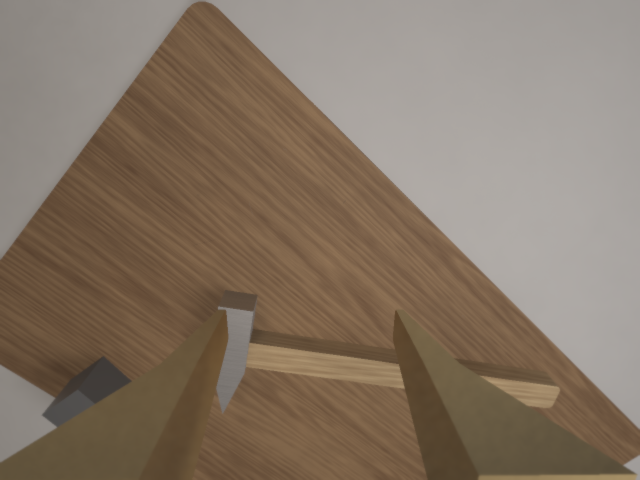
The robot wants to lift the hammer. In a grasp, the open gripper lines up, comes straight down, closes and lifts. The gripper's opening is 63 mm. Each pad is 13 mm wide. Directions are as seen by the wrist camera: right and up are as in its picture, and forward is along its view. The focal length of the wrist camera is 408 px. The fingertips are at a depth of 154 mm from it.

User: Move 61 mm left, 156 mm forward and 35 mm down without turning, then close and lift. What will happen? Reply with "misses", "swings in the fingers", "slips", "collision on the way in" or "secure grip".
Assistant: secure grip

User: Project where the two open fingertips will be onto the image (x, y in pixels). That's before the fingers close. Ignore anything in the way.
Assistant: (193, 327) and (276, 327)

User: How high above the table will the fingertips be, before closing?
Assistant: 13 mm
